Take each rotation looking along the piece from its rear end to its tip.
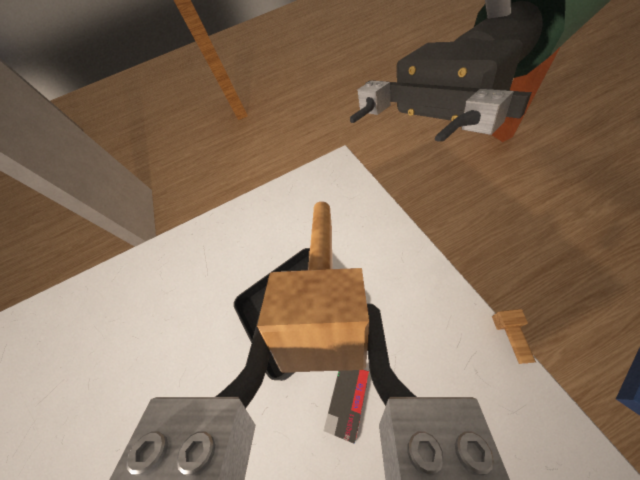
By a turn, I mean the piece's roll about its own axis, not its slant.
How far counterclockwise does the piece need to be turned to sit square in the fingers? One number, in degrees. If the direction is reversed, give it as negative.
-4
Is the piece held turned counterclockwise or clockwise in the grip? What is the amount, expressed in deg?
Counterclockwise, 4°
